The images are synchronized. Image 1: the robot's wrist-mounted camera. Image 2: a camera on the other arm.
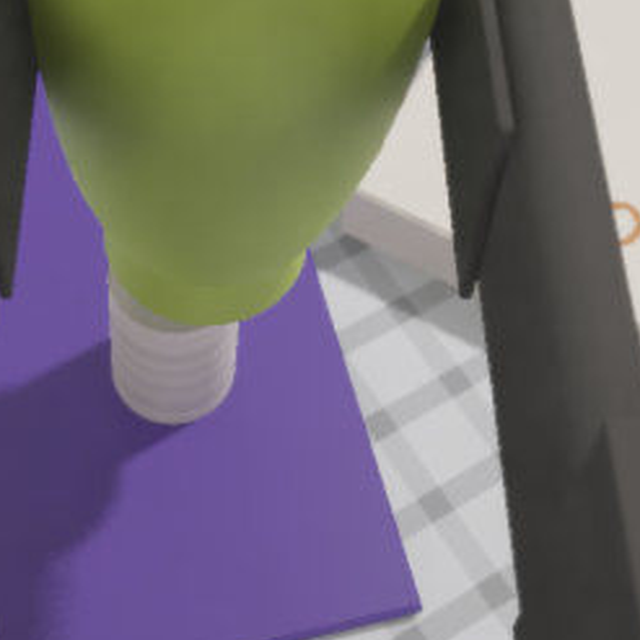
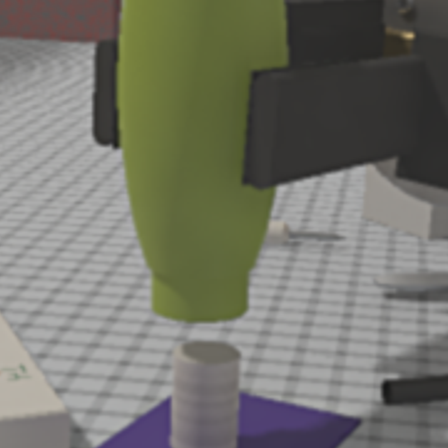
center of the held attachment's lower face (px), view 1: (205, 235)
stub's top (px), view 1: (175, 272)
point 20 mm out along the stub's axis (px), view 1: (177, 169)
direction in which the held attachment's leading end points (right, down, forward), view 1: [-0.07, 0.66, 0.75]
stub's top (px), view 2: (207, 352)
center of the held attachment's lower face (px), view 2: (200, 309)
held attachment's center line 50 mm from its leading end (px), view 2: (203, 73)
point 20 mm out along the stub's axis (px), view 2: (210, 264)
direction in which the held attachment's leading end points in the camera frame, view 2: [-0.02, 0.93, 0.36]
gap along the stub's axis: 0.90 cm
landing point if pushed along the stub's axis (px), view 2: (198, 347)
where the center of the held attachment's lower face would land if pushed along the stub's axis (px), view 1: (203, 279)

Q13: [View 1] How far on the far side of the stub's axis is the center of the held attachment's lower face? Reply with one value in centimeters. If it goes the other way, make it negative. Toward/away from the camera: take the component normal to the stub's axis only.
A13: -0.08

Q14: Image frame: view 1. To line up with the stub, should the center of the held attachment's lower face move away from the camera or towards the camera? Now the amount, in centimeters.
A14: away, 0.08 cm

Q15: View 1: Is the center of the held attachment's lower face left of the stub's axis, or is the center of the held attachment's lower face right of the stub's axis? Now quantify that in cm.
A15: right, 0.31 cm

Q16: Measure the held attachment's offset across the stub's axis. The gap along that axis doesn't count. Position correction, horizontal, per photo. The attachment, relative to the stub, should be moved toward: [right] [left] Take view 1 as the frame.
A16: Left

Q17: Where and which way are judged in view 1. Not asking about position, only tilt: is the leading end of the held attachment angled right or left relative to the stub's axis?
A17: left

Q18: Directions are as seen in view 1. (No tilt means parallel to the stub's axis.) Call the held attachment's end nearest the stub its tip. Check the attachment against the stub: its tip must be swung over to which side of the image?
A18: Right
